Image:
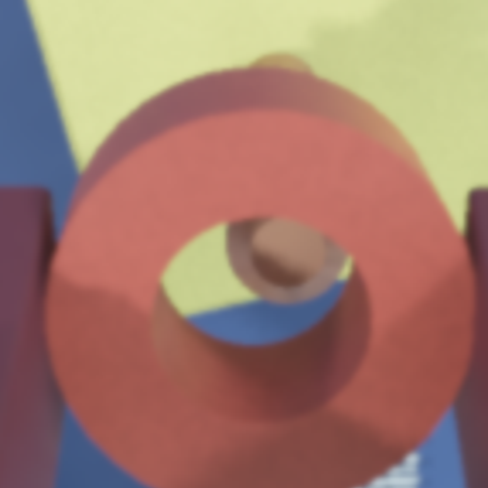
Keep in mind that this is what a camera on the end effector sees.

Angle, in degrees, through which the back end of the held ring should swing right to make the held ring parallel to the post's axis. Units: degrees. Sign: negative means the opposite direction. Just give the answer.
-2
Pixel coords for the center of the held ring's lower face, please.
(254, 254)
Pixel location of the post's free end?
(288, 252)
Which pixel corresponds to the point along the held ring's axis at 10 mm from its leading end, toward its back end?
(260, 306)
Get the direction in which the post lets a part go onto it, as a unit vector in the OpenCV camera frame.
[0.00, -0.38, 0.92]
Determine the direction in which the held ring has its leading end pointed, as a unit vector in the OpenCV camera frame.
[-0.04, -0.39, 0.92]
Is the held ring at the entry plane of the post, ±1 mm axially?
yes
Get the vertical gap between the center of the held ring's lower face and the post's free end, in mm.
0.6
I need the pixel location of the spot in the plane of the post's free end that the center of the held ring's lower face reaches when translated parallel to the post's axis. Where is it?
(254, 251)
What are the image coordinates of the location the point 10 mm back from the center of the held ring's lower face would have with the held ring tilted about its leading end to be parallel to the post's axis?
(254, 305)
